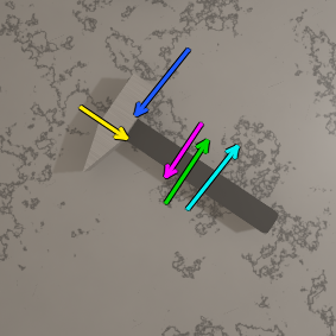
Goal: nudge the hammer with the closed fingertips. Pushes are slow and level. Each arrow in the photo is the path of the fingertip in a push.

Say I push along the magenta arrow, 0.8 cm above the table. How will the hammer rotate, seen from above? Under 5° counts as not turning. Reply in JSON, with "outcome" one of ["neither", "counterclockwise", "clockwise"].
{"outcome": "clockwise"}
